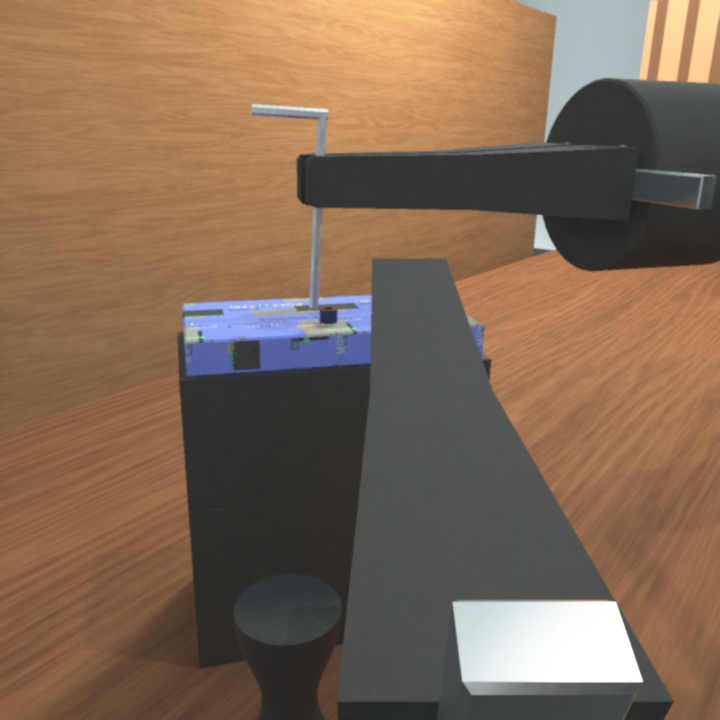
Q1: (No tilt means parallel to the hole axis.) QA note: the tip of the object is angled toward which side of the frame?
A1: Left

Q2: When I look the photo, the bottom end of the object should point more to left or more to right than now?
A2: right

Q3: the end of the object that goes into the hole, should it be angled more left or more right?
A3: right

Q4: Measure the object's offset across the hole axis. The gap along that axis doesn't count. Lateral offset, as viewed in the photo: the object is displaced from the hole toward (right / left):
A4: Left

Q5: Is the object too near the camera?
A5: Yes

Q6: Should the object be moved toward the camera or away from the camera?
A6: away from the camera

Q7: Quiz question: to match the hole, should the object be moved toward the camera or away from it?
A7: Away from it
